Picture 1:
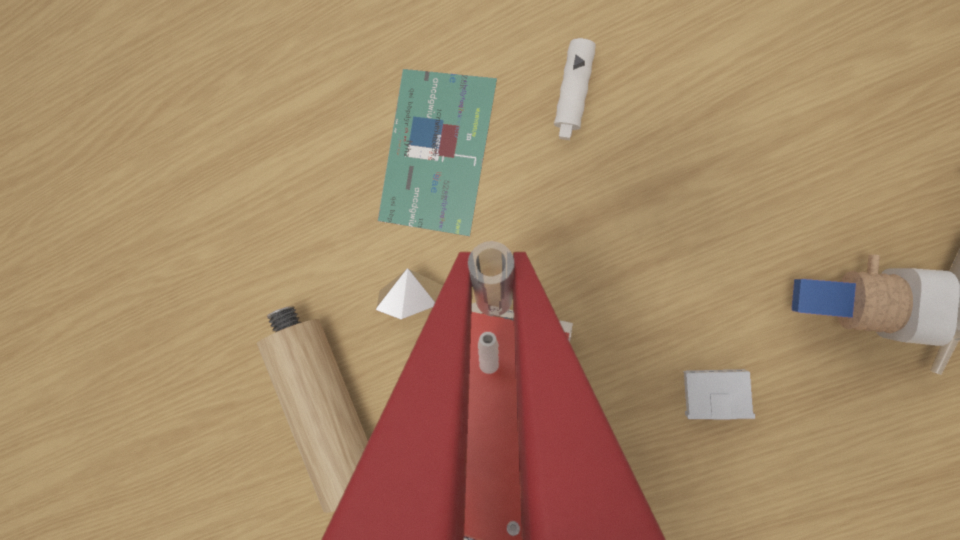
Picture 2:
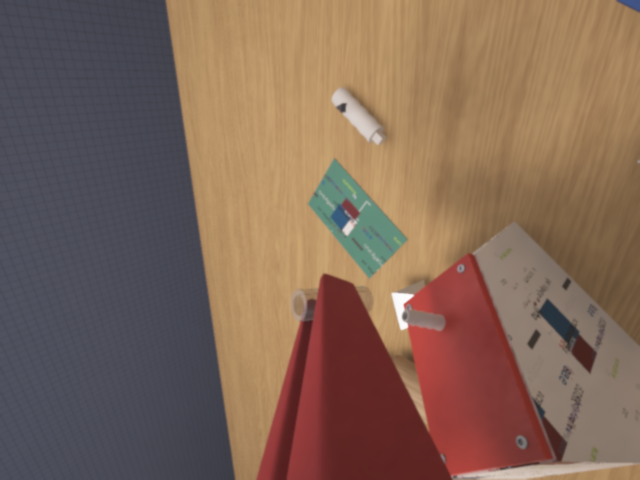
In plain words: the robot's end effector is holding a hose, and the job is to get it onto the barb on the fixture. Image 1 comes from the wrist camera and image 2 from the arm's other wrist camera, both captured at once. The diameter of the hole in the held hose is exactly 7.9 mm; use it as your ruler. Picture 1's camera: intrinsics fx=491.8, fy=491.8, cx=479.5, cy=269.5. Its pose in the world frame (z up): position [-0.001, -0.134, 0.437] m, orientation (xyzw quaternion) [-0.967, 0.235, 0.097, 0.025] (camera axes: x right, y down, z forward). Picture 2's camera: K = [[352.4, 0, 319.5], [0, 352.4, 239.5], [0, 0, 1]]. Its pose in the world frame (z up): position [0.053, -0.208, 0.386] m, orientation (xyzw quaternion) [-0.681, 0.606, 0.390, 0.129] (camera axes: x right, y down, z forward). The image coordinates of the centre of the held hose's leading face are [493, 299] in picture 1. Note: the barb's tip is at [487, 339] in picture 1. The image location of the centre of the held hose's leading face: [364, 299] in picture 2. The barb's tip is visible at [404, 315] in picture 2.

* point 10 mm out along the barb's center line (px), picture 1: [486, 324]
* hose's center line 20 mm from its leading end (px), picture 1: [492, 278]
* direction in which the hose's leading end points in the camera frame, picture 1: [0.05, 0.34, 0.94]
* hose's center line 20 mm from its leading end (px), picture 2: [326, 302]
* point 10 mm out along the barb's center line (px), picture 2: [386, 312]
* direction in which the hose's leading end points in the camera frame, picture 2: [0.82, 0.04, 0.56]
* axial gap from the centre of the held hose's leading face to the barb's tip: 22 mm
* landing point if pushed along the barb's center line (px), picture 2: [406, 308]
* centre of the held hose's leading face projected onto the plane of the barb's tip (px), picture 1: [494, 333]
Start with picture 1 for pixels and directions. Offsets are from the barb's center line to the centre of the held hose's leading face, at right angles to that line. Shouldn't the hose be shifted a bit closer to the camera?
Yes
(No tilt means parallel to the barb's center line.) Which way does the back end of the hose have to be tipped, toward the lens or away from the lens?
Away from the lens
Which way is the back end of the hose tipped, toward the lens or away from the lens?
Toward the lens
